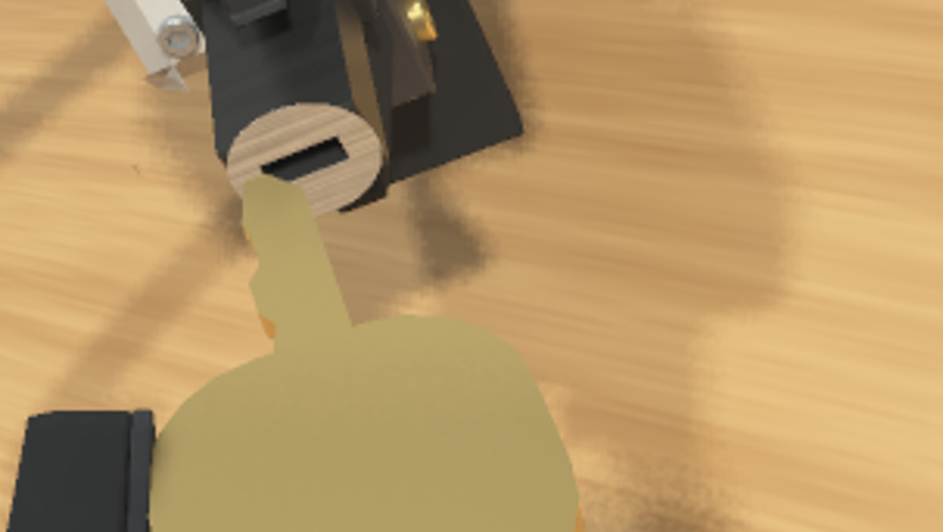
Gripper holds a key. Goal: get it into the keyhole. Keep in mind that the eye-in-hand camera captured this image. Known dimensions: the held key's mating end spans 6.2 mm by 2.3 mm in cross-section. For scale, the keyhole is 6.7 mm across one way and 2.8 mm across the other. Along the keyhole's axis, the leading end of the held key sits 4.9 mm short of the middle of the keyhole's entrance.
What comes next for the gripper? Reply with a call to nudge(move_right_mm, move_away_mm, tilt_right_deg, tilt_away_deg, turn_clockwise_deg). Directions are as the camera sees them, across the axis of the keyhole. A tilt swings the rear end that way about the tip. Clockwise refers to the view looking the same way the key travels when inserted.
nudge(3.7, 2.5, -7, 5, -11)
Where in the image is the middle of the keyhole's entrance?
[304, 162]
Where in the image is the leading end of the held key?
[259, 189]
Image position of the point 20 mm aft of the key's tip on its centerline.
[318, 372]
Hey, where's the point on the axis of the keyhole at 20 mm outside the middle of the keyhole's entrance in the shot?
[334, 356]
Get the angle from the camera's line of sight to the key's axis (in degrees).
39
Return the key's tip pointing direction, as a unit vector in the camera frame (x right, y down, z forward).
[-0.20, -0.71, 0.67]
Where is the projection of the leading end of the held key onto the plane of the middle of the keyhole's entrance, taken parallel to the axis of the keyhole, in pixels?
[254, 145]
